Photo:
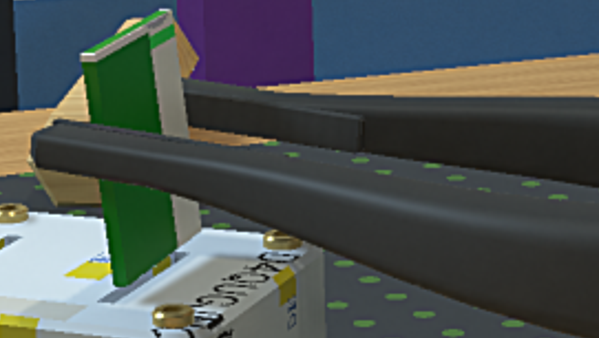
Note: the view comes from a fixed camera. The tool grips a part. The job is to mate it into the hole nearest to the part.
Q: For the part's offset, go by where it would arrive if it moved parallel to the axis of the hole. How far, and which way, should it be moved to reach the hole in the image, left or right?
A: 2 mm left

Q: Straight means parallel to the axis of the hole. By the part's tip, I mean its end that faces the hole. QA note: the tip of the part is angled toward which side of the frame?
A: Right

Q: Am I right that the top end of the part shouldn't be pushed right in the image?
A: No

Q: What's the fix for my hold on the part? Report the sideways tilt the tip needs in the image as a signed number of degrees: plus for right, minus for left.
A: -5°
